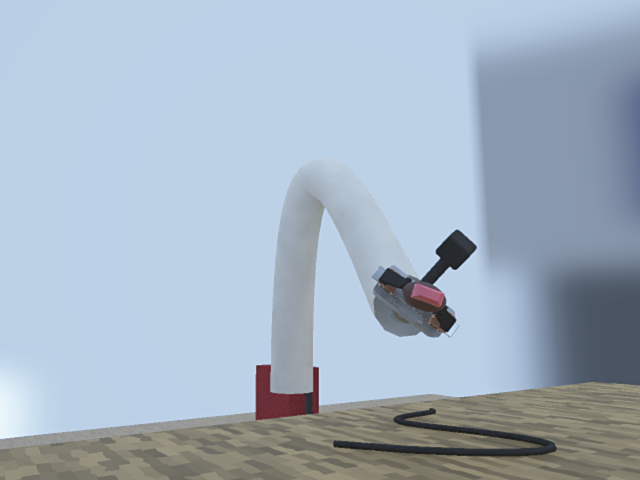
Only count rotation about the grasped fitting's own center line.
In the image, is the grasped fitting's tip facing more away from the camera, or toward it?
toward
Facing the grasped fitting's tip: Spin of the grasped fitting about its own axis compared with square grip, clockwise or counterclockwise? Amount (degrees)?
18 deg counterclockwise
